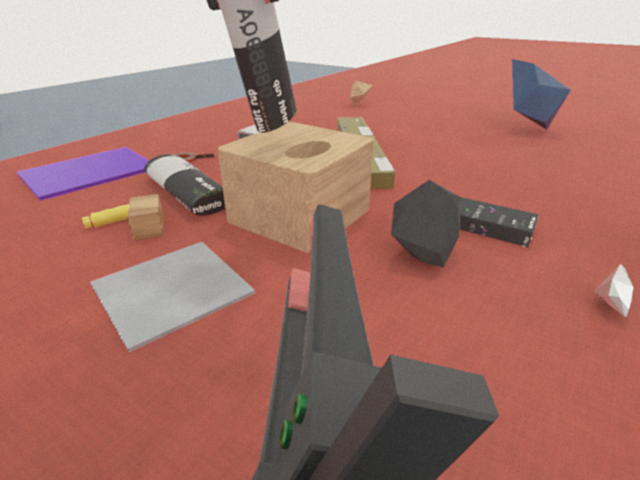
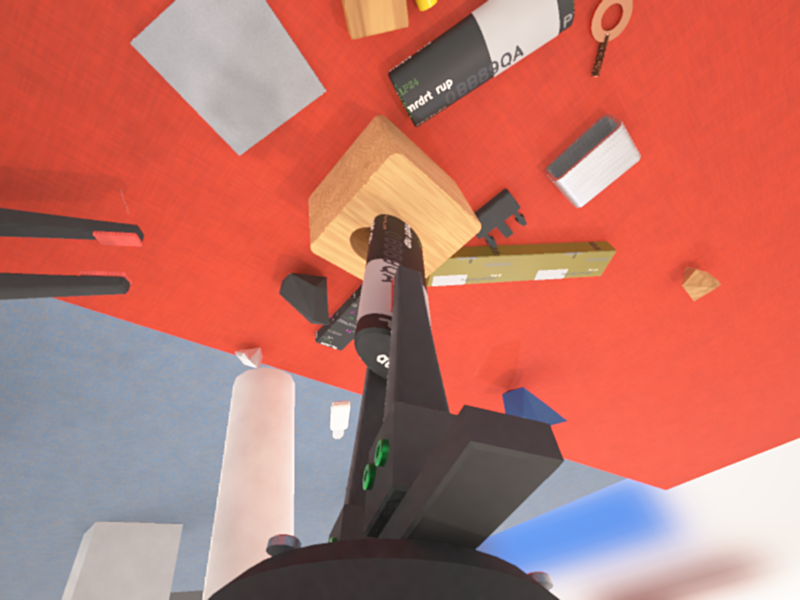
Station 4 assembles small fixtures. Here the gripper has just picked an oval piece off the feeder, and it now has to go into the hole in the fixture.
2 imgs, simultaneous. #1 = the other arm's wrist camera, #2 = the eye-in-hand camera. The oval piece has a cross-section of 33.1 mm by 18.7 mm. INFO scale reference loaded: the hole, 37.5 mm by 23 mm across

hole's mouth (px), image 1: [308, 149]
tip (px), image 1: [277, 120]
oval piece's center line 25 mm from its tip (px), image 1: [267, 81]
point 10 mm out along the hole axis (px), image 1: [308, 133]
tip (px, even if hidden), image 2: [397, 237]
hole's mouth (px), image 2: [377, 247]
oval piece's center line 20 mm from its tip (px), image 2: [397, 254]
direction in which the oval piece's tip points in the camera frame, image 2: [0.00, -0.57, 0.82]
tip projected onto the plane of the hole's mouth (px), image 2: [392, 220]
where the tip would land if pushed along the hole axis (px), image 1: [278, 146]
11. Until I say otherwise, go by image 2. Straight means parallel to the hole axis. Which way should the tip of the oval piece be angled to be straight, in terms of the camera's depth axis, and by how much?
Toward the camera, 13°
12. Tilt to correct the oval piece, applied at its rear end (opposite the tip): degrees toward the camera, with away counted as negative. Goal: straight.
-13°
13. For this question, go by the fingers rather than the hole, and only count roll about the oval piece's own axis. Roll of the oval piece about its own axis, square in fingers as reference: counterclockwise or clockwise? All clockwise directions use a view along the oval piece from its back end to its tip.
clockwise
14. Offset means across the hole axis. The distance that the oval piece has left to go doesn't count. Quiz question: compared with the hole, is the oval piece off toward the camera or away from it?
Toward it
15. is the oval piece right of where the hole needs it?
yes
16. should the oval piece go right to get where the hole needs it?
no
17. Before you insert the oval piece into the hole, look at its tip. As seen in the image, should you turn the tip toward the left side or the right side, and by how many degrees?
The left side, 8 degrees
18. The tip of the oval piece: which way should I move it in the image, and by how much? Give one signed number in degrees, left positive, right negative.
8°
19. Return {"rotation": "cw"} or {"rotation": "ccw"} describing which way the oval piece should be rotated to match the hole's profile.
{"rotation": "ccw"}
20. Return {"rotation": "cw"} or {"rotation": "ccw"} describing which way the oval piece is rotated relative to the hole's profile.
{"rotation": "cw"}
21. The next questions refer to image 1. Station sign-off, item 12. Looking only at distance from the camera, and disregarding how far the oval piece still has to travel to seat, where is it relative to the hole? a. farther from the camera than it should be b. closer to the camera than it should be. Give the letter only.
a
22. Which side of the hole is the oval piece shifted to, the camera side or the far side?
The far side, 8 mm.
